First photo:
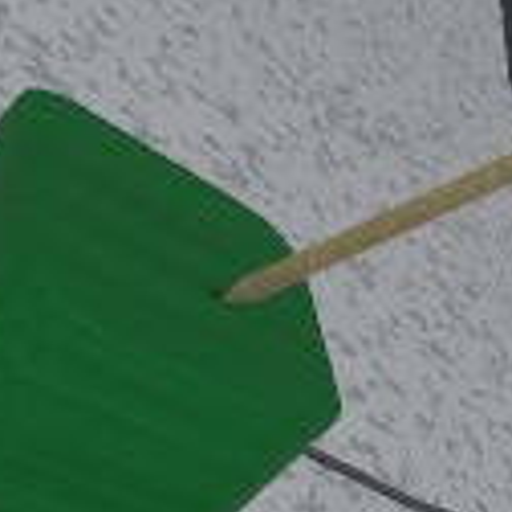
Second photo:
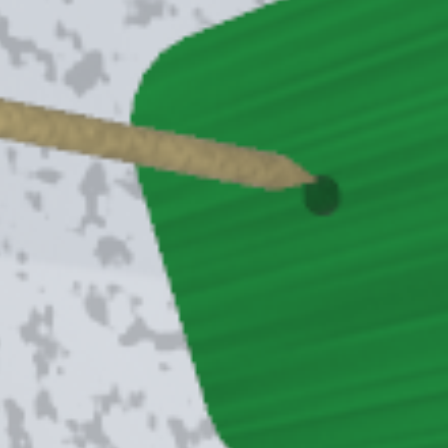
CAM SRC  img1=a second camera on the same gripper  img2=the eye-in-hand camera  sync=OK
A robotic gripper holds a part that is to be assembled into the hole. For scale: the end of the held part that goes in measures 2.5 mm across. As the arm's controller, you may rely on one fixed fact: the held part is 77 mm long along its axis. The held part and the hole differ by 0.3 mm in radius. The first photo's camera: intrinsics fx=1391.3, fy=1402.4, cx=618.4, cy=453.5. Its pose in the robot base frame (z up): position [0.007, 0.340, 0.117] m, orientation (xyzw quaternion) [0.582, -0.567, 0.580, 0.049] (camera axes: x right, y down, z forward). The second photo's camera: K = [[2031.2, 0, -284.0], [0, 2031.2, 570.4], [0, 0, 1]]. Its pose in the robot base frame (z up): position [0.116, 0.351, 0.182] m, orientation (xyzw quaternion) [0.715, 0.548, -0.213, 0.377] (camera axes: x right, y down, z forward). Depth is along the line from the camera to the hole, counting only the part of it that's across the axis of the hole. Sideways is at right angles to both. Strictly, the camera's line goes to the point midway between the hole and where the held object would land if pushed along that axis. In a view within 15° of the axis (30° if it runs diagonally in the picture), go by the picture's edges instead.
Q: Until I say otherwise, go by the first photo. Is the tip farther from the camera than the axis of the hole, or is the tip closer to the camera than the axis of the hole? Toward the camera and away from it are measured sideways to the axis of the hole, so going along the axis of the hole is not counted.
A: closer
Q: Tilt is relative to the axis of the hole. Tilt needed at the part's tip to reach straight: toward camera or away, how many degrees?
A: Toward, 14°
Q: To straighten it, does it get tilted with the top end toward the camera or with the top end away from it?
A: Top away
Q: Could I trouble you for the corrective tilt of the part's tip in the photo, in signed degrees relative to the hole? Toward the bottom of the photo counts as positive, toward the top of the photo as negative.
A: +15°
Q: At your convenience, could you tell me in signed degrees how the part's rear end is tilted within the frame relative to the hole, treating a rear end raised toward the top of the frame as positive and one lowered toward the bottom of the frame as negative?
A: -15°
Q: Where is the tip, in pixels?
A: (223, 301)
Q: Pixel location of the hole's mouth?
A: (218, 296)
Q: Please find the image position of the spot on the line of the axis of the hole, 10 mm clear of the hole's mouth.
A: (282, 231)
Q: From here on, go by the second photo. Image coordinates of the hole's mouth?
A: (321, 195)
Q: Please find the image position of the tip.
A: (312, 179)
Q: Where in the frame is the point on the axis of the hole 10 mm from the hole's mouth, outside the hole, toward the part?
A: (244, 223)
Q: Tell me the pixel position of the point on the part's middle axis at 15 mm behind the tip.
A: (163, 150)
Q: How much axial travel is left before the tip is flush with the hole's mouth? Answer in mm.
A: 0 mm
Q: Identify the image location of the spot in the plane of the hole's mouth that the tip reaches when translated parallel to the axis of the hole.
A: (316, 178)
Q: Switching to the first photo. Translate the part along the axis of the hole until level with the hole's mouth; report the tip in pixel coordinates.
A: (220, 304)
